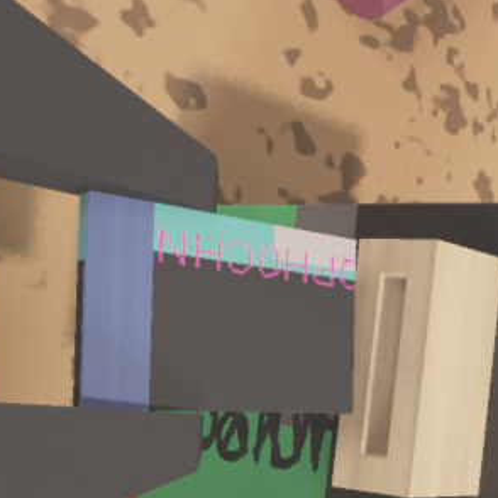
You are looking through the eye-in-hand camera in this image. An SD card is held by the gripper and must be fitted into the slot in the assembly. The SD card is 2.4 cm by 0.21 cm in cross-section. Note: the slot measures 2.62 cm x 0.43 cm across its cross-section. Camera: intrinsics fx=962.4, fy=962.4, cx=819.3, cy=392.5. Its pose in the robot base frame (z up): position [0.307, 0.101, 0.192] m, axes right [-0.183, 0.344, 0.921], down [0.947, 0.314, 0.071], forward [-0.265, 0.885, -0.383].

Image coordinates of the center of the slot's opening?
(383, 364)
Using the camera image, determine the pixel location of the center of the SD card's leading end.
(350, 327)
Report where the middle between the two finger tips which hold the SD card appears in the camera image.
(192, 314)
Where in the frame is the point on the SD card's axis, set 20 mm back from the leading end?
(196, 311)
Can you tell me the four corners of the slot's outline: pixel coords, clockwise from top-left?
(382, 275), (404, 276), (384, 455), (363, 453)
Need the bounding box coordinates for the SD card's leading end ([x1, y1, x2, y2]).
[344, 240, 357, 414]
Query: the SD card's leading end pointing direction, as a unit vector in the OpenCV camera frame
[0.51, 0.04, 0.86]
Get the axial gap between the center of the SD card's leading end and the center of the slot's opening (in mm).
7.3
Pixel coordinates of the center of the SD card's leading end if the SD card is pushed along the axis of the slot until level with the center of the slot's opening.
(392, 334)
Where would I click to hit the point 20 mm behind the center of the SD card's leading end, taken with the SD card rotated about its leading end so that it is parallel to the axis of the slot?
(211, 304)
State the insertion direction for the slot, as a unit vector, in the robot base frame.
[-0.25, 0.97, 0.00]
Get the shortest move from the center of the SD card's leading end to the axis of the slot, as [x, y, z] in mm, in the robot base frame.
[4.4, 1.1, -1.0]
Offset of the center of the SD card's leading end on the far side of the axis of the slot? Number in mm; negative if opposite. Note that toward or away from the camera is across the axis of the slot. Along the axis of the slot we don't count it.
-0.7
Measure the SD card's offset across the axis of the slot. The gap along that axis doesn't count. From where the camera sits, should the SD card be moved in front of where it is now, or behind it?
behind
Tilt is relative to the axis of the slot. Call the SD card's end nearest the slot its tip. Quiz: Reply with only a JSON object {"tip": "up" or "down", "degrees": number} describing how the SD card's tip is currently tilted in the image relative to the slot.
{"tip": "up", "degrees": 3.0}
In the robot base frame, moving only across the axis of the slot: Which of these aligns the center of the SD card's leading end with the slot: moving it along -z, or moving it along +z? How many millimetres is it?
1.0 mm -z
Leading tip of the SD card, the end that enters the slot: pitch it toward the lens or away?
Away
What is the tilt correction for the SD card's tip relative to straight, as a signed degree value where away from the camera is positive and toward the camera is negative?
+8.2°
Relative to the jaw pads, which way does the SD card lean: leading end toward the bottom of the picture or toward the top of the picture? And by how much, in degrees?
1.9° up
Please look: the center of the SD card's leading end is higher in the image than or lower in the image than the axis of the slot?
Higher
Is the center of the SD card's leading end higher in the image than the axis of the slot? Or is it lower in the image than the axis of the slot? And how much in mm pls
4.6 mm higher
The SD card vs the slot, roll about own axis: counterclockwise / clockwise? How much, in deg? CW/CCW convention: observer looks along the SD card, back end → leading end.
4.9° counterclockwise
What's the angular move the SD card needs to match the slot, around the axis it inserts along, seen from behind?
4.9 degrees clockwise
